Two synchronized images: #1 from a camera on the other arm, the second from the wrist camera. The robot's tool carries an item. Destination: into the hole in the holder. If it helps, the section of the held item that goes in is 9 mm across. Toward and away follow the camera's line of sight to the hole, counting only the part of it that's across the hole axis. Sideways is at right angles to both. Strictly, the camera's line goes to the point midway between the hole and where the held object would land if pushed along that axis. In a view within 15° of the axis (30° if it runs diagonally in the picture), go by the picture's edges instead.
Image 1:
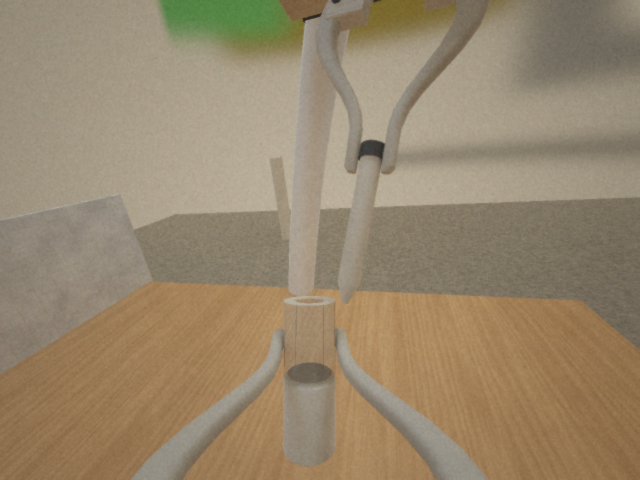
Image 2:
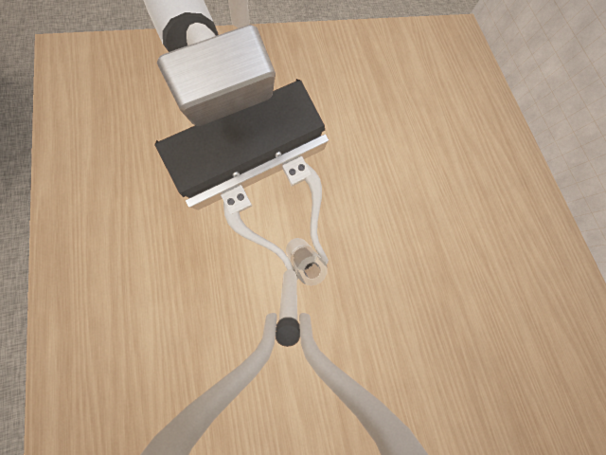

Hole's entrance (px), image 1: [309, 300]
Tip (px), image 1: [345, 303]
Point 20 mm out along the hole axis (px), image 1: [309, 253]
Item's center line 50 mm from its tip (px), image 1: [367, 181]
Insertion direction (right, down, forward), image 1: [0.00, 1.00, -0.05]
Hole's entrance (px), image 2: [312, 271]
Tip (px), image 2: [290, 270]
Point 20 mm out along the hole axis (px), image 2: [320, 282]
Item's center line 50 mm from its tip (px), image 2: [288, 314]
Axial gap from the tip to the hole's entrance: 0 mm
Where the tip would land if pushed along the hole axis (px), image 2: [289, 270]
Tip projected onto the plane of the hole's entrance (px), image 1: [345, 303]
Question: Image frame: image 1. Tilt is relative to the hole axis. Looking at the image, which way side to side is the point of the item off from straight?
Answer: Left
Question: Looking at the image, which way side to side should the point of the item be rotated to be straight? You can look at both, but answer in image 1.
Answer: Right
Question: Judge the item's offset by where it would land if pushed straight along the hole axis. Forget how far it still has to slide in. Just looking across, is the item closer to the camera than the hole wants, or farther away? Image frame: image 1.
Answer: closer
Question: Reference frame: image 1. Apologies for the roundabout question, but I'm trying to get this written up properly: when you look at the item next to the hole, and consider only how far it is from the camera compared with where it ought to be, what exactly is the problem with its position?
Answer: It's too close to the camera
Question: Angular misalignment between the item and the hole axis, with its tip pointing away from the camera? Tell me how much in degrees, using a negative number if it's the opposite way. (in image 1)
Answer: -1
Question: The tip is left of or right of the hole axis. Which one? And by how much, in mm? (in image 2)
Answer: Left, 14 mm
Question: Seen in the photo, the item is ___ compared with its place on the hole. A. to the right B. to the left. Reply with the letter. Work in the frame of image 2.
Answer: B
